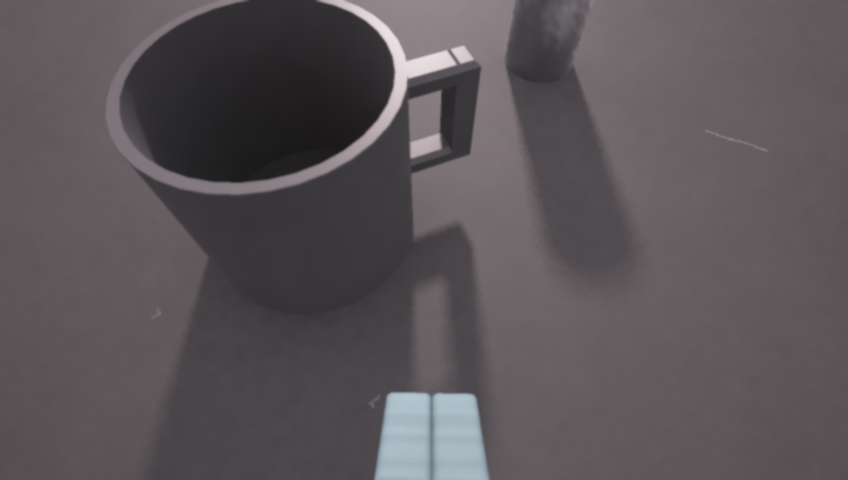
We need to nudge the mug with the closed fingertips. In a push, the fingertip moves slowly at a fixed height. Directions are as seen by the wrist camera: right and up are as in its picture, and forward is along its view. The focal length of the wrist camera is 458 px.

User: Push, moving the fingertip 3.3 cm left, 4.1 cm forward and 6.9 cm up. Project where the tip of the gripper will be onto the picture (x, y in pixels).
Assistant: (320, 159)

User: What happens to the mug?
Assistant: It slides along with almost no turn.
